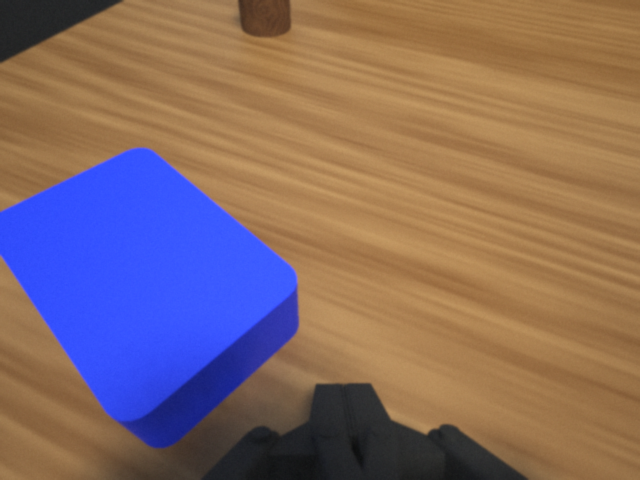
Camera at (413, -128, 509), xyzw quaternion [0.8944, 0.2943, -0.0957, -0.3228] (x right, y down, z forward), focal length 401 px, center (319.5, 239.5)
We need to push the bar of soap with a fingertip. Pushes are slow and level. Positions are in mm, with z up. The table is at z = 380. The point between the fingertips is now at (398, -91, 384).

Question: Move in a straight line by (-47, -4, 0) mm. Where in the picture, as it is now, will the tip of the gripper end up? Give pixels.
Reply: (221, 327)

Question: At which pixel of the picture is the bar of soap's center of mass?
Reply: (148, 274)

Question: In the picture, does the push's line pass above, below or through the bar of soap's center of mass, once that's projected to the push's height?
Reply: Through it

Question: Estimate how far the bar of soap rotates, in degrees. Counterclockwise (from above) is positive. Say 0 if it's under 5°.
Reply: 0
